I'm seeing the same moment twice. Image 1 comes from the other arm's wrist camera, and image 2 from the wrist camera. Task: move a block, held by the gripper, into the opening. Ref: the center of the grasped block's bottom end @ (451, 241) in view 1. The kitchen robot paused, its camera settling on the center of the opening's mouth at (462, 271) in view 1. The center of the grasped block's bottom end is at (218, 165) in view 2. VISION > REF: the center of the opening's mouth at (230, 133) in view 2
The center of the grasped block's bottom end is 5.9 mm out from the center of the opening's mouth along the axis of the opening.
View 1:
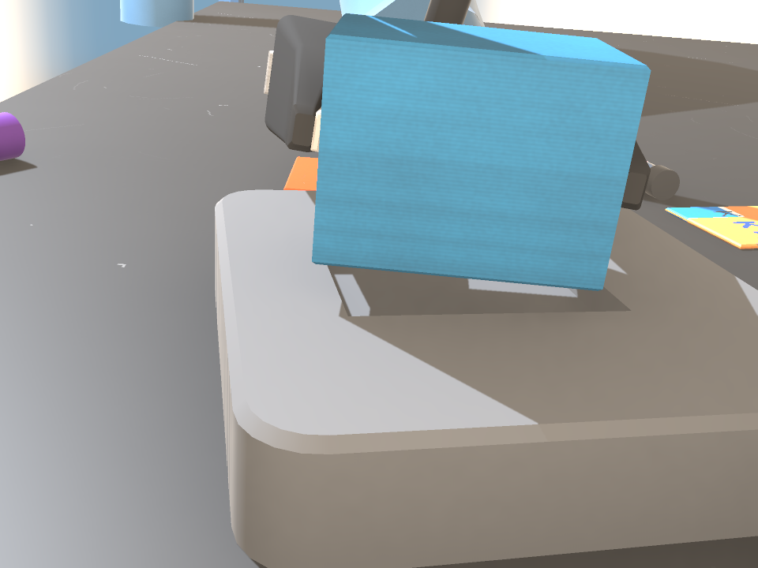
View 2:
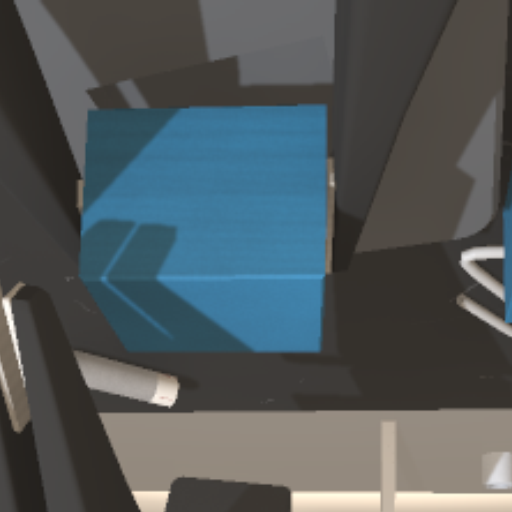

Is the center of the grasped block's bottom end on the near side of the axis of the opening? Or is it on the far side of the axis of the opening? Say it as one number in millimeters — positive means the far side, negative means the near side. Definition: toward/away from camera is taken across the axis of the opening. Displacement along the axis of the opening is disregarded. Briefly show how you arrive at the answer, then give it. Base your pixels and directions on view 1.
View 1: leading end at (451, 241), opening at (462, 271)
View 2: leading end at (218, 165), opening at (230, 133)
Let g be the gap along the axis, d the offset away from view 1's camera, and s the offset to the right in view 1
s ≈ -2.5 mm
In view 1 it looks 4.8 mm out along the axis: 0.93 g + 0.36 d = 4.8
In view 2 it looks 5.9 mm out along the axis: 0.78 g - 0.63 d - 0.03 s = 5.9
Solving: g = 5.9 mm, d = -1.9 mm
So: -1.9

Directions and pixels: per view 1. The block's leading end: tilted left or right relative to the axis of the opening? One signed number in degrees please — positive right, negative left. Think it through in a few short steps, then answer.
Leading end at (451, 241)
30 mm back along its center line: (475, 63)
If it were straight, that would be at (472, 63)
The difference has a component of 2.9 px right
At about 6.36 px/mm, that's 2.9 / 6.36 = 0.5 mm
Its rear end leans asin(0.5 / 30) = 1° that way, so its leading end points left
So: -1

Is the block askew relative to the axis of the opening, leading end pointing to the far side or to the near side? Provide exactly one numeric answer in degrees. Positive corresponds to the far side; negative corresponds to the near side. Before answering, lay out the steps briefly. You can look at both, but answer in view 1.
If it were straight, the block would be seen about 71° from end-on
It's seen about 70° from end-on
Its rear end leans 71 - 70 = 1° to the near side, so its leading end points to the far side
So: 1

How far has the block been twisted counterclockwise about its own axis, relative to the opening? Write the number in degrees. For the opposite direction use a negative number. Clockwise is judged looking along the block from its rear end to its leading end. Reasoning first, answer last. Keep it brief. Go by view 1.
Across its leading end, its midline runs from (324, 229) to (577, 253)
Matched to the opening, that would run from (325, 240) to (568, 243)
So it's rolled about 14° clockwise
So: -14
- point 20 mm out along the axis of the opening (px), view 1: (476, 160)
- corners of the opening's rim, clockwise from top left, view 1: (315, 237), (546, 237), (631, 310), (348, 316)
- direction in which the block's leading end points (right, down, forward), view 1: [-0.09, 0.91, 0.40]
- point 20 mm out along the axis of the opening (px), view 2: (226, 222)
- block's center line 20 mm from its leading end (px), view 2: (215, 254)
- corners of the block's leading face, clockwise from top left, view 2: (91, 109), (323, 104), (320, 210), (134, 212)
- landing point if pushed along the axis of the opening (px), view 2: (219, 139)
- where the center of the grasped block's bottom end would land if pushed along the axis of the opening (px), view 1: (447, 273)
